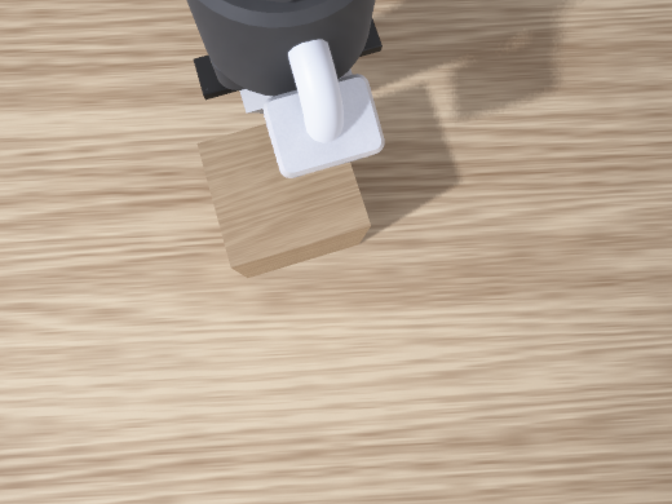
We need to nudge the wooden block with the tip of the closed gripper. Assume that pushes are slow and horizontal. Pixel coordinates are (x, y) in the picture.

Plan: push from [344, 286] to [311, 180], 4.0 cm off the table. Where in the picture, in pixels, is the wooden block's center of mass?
[286, 199]

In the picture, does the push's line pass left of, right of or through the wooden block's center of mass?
Right of it

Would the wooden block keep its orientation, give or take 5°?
No
